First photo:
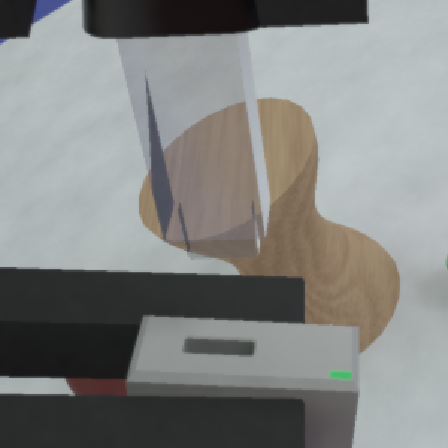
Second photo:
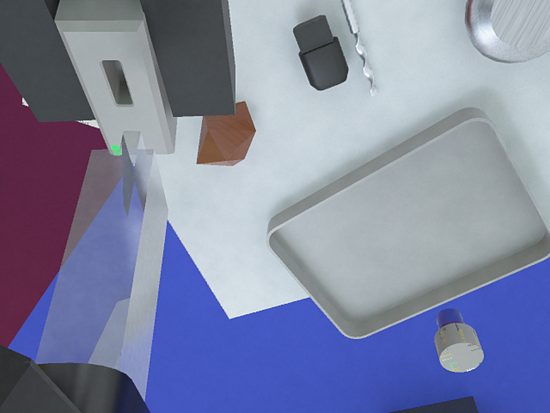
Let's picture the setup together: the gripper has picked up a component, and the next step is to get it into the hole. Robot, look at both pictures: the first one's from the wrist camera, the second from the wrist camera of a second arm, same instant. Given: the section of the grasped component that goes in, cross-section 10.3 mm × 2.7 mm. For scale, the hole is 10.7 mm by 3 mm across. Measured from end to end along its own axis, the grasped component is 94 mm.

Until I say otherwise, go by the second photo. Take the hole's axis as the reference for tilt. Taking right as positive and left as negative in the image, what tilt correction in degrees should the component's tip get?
-3°
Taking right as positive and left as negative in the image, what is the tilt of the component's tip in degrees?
3°
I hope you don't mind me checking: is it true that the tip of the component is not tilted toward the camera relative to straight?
Yes
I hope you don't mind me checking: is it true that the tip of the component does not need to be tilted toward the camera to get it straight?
No
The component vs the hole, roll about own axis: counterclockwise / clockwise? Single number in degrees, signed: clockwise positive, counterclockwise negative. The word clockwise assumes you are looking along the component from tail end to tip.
0
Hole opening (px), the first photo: [218, 345]
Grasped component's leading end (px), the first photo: [224, 252]
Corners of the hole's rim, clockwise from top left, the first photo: [184, 336], [255, 340], [253, 354], [181, 351]
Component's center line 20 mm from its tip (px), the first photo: [203, 139]
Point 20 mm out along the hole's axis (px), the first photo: [217, 245]
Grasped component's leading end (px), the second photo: [138, 153]
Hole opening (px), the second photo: [117, 84]
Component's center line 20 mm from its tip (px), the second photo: [118, 261]
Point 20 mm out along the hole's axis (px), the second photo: [101, 182]
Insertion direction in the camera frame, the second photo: [-0.03, -0.86, 0.51]
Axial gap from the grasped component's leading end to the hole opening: 14 mm
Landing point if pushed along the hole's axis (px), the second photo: [146, 85]
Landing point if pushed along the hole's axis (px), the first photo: [224, 322]
